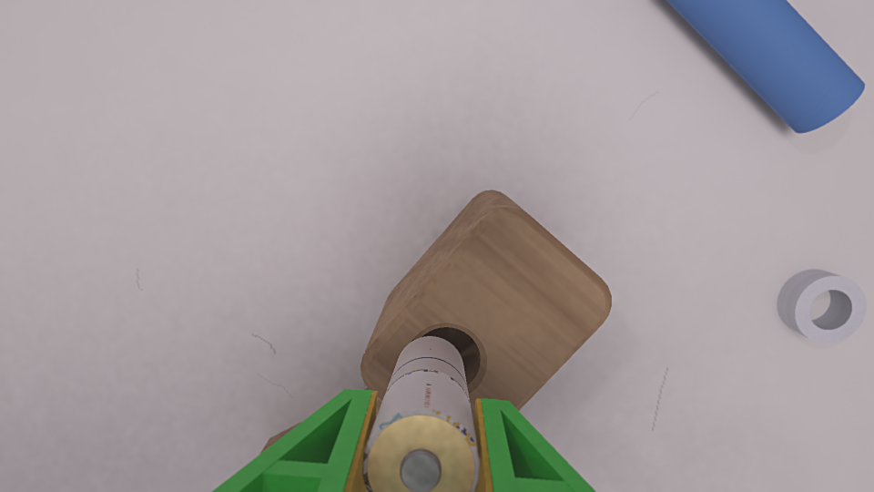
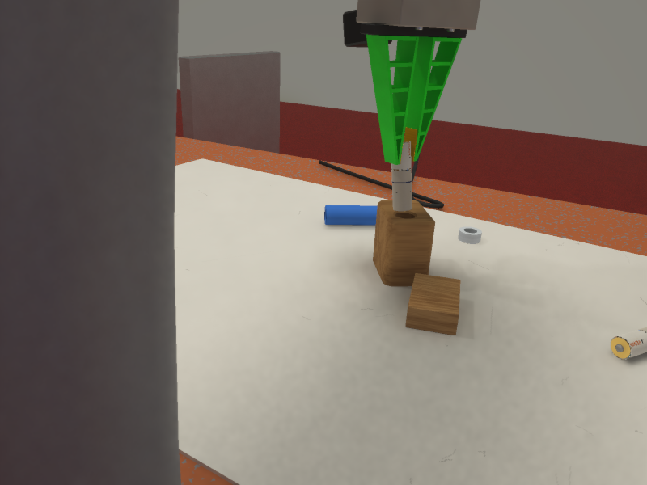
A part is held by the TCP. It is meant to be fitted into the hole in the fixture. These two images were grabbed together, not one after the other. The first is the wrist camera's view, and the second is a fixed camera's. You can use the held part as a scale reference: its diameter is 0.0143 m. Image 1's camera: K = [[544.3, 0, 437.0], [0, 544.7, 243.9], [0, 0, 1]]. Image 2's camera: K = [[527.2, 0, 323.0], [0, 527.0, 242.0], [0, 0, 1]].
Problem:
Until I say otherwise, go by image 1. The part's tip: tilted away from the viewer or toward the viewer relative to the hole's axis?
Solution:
away
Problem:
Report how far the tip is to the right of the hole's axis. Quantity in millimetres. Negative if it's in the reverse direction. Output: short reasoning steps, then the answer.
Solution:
Tip at [430, 369], hole at [446, 362]
Gap along the axis ≈ 4.7 mm
Pushed straight in, it lands at [430, 361]
Its miss has a component of 15.5 px to the left
Scale that way ≈ 4.53 px/mm
Offset = 15.5 / 4.53 = 3.4 mm
Final answer: -3.4
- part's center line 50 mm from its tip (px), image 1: [420, 468]
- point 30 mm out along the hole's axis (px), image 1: [445, 431]
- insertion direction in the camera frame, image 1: [0.02, -0.17, 0.98]
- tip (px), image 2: [402, 209]
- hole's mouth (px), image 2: [404, 214]
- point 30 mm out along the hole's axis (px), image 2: [409, 175]
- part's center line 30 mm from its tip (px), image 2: [401, 169]
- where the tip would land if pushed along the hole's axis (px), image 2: [402, 215]
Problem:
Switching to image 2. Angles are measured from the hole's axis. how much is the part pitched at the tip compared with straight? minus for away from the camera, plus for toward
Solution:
+6°
